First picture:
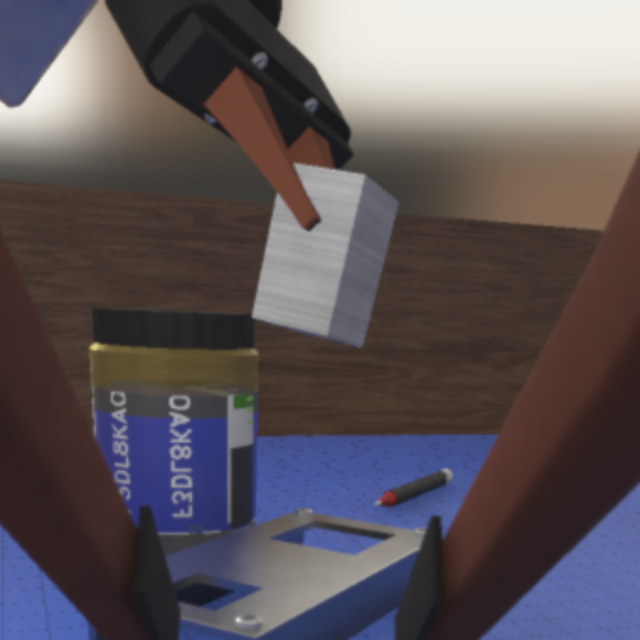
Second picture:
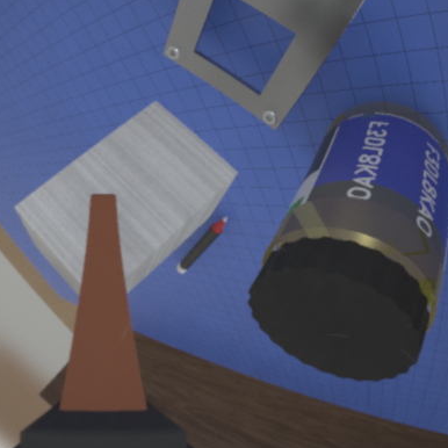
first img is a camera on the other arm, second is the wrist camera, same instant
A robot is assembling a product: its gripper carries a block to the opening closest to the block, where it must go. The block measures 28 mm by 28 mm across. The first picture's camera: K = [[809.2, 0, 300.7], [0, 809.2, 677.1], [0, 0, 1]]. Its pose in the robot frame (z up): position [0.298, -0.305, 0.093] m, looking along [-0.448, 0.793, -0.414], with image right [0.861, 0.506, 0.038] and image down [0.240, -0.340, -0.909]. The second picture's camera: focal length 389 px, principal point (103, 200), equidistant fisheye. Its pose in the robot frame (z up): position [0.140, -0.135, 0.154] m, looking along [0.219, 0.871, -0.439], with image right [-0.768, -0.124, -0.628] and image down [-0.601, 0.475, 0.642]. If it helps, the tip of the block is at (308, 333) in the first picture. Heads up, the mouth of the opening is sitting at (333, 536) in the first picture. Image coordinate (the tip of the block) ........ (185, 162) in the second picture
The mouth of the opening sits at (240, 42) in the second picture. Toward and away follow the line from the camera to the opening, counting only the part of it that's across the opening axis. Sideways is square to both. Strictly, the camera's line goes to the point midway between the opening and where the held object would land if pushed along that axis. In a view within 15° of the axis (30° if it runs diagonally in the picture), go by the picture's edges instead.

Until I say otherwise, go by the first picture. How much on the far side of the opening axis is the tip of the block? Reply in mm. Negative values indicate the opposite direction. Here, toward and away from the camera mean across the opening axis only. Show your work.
The first picture: tip at (308, 333), opening at (333, 536)
The second picture: tip at (185, 162), opening at (240, 42)
Let g be the gap along the axis, d the offset away from the first picture's camera, and s the offset to the right in the first picture
s ≈ -11.9 mm
In the first picture it looks 66.2 mm out along the axis: 0.97 g + 0.25 d + 0.01 s = 66.2
In the second picture it looks 13.5 mm across the axis (down is positive): 0.72 d - 0.7 s = 13.5
Solving: g = 66.5 mm, d = 7.2 mm
So: +7.2
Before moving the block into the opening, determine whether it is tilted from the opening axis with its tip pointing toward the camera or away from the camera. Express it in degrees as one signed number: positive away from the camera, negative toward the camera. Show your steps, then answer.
If it were straight, the block would be seen about 89° from end-on
It's seen about 92° from end-on
Its tail end leans 92 - 89 = 3° away from the camera, so its tip points toward the camera
So: -3
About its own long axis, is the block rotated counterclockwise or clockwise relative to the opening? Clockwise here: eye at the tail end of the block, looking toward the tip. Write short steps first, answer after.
Across its tip, its midline runs from (272, 324) to (345, 342)
Matched to the opening, that would run from (273, 324) to (344, 342)
So it's rolled about 2° counterclockwise
So: counterclockwise
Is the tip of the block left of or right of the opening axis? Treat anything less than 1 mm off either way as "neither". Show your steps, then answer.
Tip at (308, 333), opening at (333, 536)
Gap along the axis ≈ 66.6 mm
Pushed straight in, it lands at (300, 530)
Its miss has a component of 32.8 px left
Scale that way ≈ 2.76 px/mm
Offset = 32.8 / 2.76 = 11.9 mm
So: left
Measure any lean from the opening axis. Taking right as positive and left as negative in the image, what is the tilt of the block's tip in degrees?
-11°
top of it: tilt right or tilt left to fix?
left
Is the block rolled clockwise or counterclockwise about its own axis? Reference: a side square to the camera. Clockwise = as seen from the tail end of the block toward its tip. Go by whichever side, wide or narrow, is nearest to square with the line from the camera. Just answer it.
clockwise
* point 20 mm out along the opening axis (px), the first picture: (336, 480)
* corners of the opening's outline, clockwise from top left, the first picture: (267, 538), (315, 520), (396, 534), (354, 555)
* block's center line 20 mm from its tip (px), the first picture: (323, 267)
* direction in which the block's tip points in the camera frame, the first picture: [-0.24, 0.90, 0.36]
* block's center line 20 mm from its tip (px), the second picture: (134, 206)
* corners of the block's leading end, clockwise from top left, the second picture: (155, 100), (238, 172), (209, 216), (145, 155)
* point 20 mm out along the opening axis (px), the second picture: (219, 63)
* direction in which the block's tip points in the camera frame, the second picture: [0.75, -0.61, 0.27]
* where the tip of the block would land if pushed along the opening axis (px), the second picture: (269, 63)
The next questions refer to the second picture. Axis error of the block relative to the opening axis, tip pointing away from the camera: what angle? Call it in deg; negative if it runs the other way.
-10
